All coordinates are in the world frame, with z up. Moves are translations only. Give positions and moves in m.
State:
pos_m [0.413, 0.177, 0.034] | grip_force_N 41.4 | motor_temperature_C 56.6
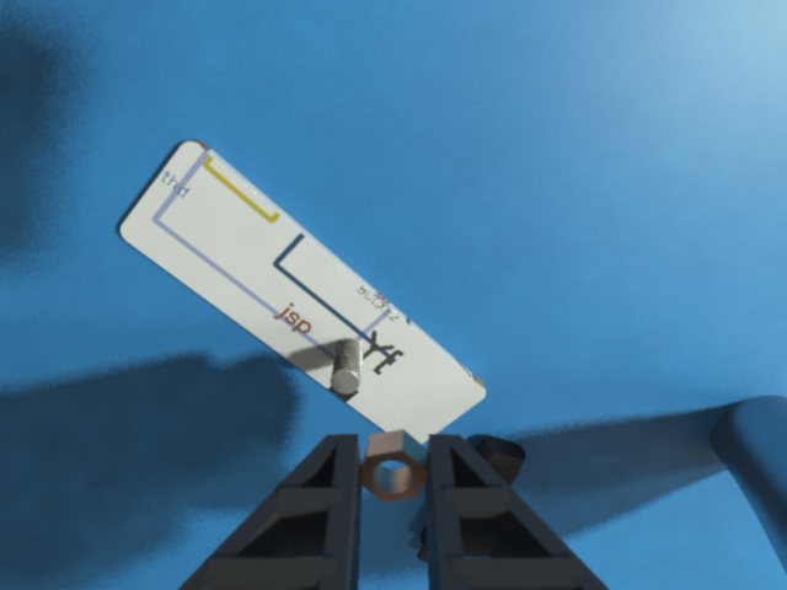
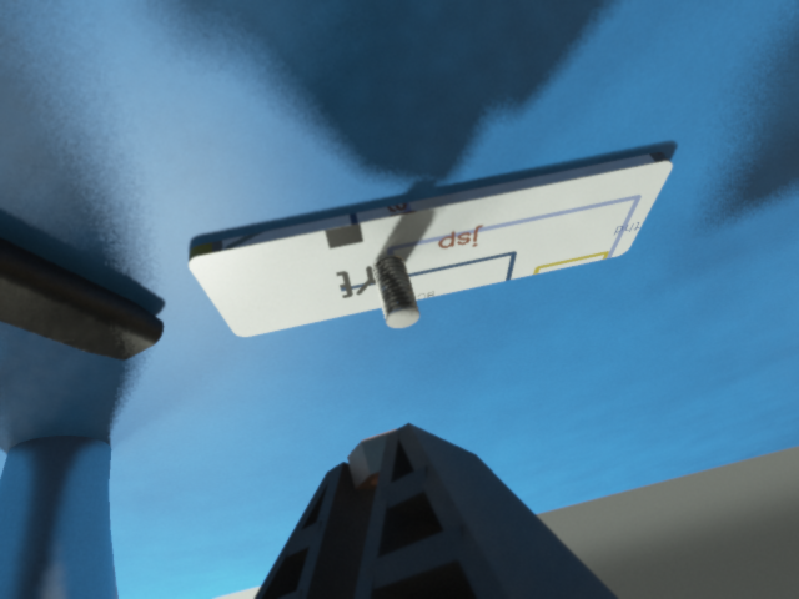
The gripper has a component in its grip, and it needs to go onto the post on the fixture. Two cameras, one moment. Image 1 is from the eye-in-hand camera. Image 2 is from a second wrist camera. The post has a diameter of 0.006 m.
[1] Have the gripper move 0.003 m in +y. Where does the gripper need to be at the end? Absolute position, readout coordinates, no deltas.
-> [0.413, 0.180, 0.034]
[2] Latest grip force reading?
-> 41.4 N
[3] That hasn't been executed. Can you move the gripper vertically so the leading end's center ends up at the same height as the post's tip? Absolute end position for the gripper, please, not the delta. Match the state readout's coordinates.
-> [0.413, 0.177, 0.017]
